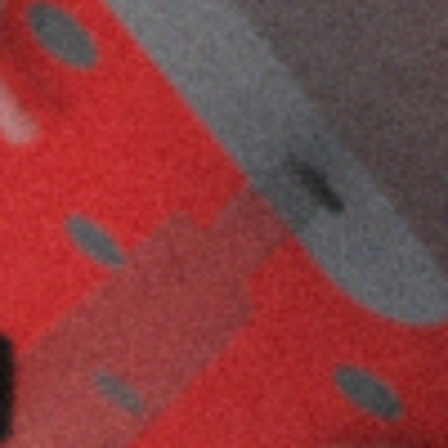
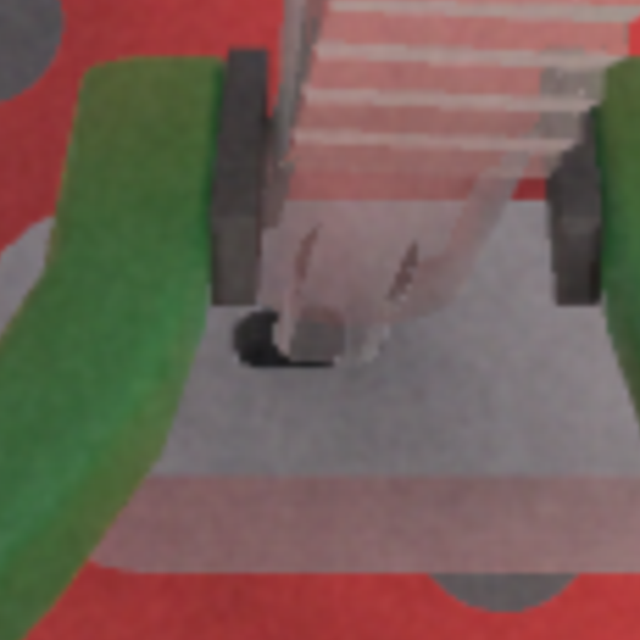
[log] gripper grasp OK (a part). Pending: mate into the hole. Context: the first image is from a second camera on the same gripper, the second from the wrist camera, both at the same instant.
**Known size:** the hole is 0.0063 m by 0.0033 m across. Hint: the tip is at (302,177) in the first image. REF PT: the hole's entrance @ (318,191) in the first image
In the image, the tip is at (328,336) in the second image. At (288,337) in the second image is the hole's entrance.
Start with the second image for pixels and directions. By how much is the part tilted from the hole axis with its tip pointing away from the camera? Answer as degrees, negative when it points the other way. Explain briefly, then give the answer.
Tip at (328,336)
50 mm back along its center line: (445,20)
If it were straight, that would be at (299,11)
The difference has a component of 21.8 px towards the camera
At about 22.59 px/mm, that's 21.8 / 22.59 = 1.0 mm
Its tail end leans asin(1.0 / 50) = 1° that way, so its tip points away from the camera
Answer: 1

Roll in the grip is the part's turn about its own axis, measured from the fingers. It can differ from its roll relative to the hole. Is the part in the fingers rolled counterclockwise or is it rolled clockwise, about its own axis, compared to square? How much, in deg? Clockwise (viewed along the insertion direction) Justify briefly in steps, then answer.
Across its tip, its midline runs from (275,335) to (381,338)
Square in the fingers, that would run from (275,335) to (381,338)
So it's rolled about 0°
Answer: 0 degrees
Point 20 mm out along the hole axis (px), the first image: (199,345)
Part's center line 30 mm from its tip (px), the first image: (92,385)
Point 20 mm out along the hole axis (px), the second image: (274,231)
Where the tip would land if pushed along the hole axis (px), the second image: (328,339)
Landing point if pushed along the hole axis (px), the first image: (305,173)

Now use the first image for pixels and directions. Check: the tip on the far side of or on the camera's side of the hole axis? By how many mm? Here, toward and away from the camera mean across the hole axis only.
Camera's side, 1.1 mm

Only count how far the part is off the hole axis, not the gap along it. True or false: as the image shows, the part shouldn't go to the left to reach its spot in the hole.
True

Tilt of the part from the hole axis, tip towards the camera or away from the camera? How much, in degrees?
Away, 3 degrees
